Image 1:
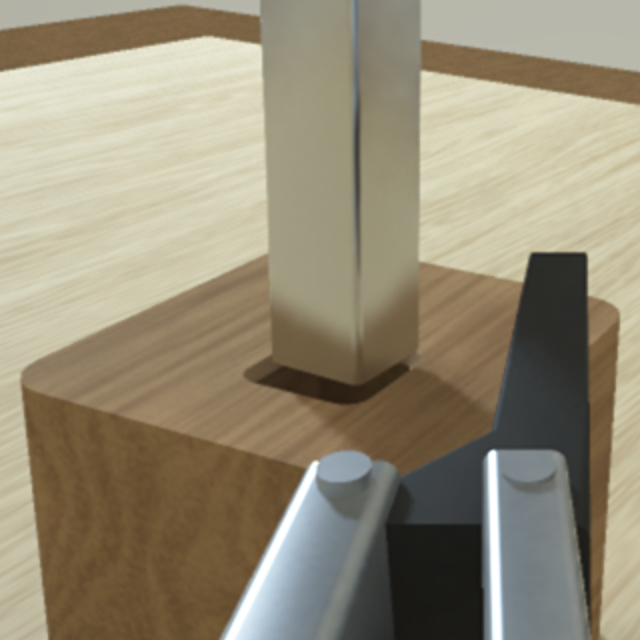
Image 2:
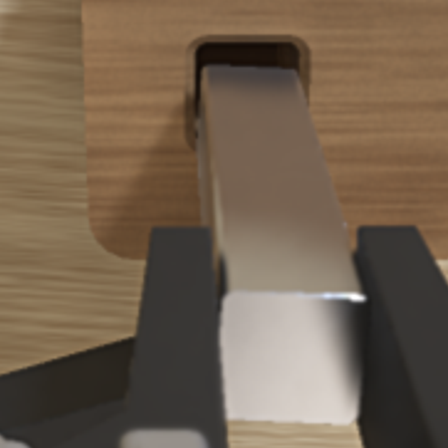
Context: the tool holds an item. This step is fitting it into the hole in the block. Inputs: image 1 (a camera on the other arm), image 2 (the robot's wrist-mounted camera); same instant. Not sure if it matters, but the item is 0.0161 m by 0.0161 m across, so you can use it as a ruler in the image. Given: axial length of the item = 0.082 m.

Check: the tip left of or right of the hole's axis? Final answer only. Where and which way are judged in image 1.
Right
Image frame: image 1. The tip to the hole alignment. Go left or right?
Left
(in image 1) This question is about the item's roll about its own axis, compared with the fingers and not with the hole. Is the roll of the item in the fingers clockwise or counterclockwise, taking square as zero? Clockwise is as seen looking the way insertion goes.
Clockwise
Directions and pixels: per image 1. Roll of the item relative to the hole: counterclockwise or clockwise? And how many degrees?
3° clockwise
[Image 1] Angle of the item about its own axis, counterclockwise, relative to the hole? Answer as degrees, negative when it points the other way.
-3
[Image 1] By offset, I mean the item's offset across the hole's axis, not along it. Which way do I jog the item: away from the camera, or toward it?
away
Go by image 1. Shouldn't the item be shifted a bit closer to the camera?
No
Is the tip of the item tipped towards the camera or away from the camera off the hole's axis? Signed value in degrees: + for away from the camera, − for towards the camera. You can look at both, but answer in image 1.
0
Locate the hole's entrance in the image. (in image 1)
x=334, y=365
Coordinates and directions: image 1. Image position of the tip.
x=346, y=354
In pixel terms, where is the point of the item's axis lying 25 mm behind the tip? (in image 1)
x=344, y=193
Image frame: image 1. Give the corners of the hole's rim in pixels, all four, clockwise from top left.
x=248, y=375, x=318, y=334, x=416, y=356, x=351, y=401
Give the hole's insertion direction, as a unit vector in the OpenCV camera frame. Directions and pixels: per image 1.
[-0.05, 0.94, 0.33]
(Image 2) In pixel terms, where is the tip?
x=247, y=113
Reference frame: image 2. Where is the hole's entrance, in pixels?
x=246, y=95
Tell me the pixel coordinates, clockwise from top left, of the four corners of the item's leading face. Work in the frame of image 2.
x=202, y=64, x=299, y=69, x=290, y=160, x=196, y=155
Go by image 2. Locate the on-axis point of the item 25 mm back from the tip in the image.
x=256, y=167
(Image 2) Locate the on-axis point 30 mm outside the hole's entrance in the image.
x=258, y=160
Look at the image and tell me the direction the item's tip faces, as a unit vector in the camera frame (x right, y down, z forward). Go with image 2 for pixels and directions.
[0.00, -0.40, 0.91]
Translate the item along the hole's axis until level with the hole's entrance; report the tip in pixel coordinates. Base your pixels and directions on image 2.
x=246, y=108
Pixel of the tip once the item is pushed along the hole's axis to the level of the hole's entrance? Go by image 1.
x=346, y=369
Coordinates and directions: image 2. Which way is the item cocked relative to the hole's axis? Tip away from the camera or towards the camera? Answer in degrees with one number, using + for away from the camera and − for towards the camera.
0
